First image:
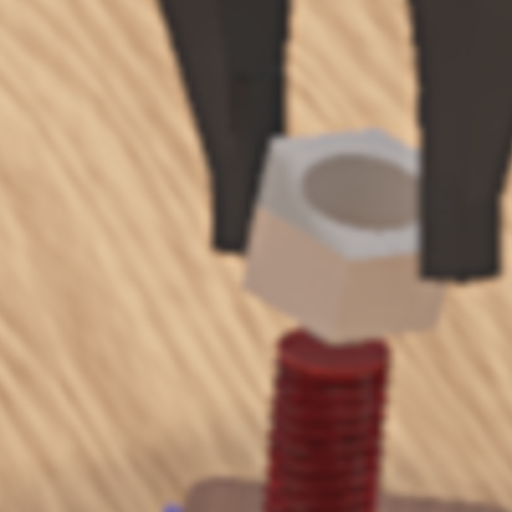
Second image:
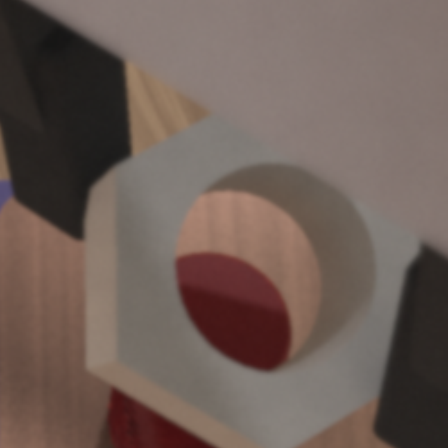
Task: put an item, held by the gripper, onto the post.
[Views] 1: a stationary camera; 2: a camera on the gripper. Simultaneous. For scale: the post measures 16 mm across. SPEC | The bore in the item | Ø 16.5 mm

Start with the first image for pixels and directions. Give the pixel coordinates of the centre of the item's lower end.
[345, 277]
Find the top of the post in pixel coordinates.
[334, 344]
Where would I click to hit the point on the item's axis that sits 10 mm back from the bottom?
[359, 215]
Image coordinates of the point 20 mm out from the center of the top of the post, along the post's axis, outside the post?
[346, 200]
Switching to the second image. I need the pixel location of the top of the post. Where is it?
[211, 327]
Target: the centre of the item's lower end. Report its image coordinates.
[231, 285]
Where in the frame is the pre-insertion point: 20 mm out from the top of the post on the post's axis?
[241, 247]
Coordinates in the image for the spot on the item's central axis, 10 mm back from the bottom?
[264, 273]
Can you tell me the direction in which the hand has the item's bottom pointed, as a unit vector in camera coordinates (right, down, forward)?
[-0.28, 0.02, 0.96]
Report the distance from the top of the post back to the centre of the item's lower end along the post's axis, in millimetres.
9.2
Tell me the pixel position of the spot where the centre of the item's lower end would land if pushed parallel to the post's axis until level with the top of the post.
[217, 319]
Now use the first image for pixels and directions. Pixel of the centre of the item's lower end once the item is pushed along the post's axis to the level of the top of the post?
[339, 342]
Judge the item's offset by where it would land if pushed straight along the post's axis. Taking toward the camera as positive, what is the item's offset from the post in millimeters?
-0.7 mm
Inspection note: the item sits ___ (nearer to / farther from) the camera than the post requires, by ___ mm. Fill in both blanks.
Farther from, 0.7 mm
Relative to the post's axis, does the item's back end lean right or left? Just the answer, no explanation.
Right
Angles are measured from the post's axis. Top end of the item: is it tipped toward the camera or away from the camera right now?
toward
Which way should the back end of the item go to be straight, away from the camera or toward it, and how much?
Away from the camera, 14.7 degrees.
